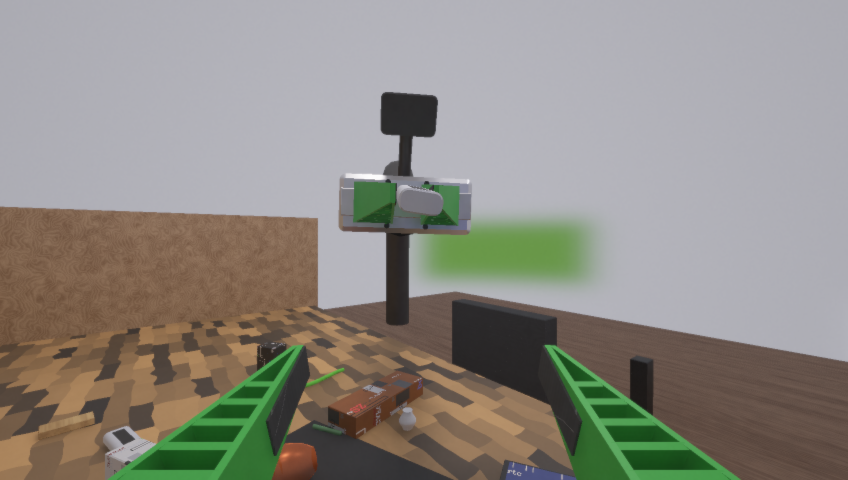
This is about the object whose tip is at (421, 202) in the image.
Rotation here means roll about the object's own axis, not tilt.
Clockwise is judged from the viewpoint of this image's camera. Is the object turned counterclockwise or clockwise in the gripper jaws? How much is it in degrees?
7° clockwise
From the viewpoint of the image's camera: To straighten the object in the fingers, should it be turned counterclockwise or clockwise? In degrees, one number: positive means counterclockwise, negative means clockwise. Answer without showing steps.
+7
